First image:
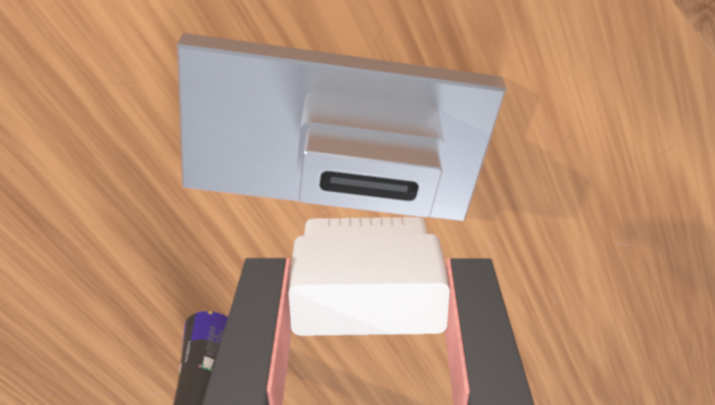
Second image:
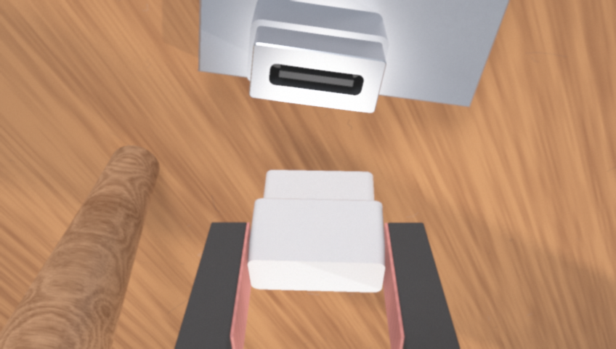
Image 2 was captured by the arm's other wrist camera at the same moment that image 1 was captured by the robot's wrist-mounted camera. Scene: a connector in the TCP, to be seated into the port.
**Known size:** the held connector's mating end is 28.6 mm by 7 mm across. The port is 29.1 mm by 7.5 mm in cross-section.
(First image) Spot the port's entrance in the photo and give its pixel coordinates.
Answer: [369, 186]

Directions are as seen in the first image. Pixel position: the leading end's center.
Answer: [365, 230]

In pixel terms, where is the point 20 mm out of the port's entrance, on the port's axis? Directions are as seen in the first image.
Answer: [369, 230]

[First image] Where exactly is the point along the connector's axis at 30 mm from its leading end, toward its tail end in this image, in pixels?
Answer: [369, 307]

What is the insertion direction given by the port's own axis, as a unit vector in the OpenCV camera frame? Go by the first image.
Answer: [0.01, -0.61, 0.79]

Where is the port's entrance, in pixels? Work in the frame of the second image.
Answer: [316, 79]

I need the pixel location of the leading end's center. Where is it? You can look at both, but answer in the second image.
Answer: [319, 179]

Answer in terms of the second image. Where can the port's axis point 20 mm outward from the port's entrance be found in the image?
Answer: [316, 114]

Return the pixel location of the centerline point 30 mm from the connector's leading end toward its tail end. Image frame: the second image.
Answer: [316, 274]

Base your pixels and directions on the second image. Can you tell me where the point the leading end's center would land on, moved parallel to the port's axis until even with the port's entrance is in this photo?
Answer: [319, 113]

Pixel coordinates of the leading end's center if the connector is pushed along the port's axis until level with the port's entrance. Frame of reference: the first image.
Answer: [366, 152]

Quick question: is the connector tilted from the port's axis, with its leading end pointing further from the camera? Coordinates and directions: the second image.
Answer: no

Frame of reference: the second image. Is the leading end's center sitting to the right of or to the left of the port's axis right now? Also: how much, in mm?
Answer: right, 0.9 mm

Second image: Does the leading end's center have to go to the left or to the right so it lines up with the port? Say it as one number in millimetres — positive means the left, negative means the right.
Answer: +0.9

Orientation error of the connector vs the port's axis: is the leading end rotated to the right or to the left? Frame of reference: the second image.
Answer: right

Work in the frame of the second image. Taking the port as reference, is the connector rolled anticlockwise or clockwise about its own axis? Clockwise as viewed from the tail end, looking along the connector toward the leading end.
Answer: anticlockwise

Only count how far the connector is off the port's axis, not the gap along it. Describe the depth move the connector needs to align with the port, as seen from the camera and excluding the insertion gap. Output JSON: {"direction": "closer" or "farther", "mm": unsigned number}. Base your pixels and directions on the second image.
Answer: {"direction": "closer", "mm": 11.8}

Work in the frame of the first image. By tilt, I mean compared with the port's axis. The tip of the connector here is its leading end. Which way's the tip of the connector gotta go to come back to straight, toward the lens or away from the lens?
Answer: Toward

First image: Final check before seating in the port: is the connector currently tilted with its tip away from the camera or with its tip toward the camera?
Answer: It is tilted with its tip 9° away from the camera.

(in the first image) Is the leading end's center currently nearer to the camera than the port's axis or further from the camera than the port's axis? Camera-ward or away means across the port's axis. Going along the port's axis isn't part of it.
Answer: nearer

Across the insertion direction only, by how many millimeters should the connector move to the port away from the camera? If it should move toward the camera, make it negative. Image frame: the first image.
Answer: +11.8 mm
